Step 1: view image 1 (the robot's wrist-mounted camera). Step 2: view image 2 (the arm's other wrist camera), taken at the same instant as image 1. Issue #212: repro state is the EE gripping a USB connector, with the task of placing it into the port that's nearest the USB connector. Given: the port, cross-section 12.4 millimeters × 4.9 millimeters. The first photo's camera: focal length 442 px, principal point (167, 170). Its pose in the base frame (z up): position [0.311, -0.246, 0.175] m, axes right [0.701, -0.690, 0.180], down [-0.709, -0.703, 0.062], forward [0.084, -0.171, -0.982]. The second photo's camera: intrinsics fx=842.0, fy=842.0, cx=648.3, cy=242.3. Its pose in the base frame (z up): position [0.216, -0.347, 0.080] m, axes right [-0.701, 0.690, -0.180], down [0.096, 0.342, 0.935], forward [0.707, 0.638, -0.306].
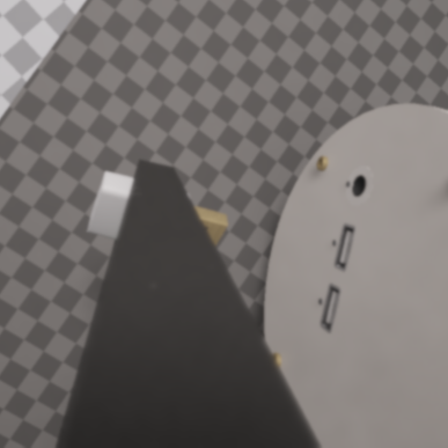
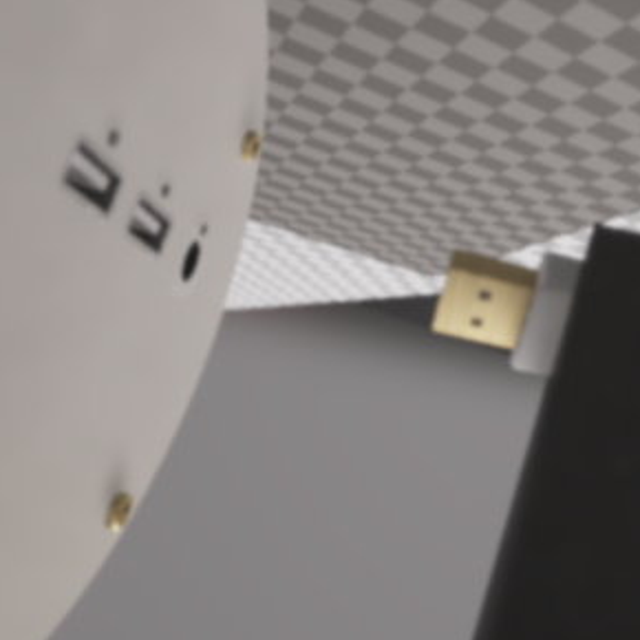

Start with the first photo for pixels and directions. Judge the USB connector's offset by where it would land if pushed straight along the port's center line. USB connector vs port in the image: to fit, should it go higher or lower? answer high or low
high

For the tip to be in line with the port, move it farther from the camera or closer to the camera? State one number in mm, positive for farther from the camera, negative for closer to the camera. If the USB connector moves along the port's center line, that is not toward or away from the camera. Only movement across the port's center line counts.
0

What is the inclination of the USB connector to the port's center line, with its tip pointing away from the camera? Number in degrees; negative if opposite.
0.4

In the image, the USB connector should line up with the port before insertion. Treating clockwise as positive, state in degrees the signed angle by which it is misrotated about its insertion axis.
+35.5°

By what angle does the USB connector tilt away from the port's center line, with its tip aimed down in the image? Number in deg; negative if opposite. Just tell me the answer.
3.2

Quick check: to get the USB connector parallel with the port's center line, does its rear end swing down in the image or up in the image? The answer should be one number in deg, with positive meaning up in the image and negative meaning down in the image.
-3.2
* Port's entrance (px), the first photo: (344, 247)
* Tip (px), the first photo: (219, 234)
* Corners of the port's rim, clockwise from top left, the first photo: (344, 225), (354, 228), (344, 269), (335, 264)
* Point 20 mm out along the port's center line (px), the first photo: (284, 234)
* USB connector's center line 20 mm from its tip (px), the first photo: (152, 216)
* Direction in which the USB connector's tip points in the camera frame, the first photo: [0.94, 0.27, 0.19]
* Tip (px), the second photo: (442, 288)
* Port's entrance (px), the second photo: (150, 226)
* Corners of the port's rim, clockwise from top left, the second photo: (141, 195), (171, 223), (158, 255), (126, 230)
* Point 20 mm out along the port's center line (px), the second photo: (301, 261)
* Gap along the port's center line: 40 mm
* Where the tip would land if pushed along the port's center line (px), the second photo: (141, 219)
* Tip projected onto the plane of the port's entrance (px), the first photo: (342, 258)
